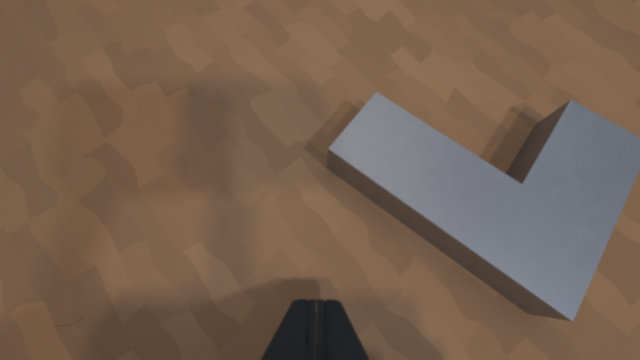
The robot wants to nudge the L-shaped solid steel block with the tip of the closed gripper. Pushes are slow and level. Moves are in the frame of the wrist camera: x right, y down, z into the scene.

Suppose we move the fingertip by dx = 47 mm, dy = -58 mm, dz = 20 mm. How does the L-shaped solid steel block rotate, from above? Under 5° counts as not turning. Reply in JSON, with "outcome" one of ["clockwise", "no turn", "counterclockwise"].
{"outcome": "clockwise"}

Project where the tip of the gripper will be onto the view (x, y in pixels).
(440, 126)

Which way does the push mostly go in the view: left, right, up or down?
up
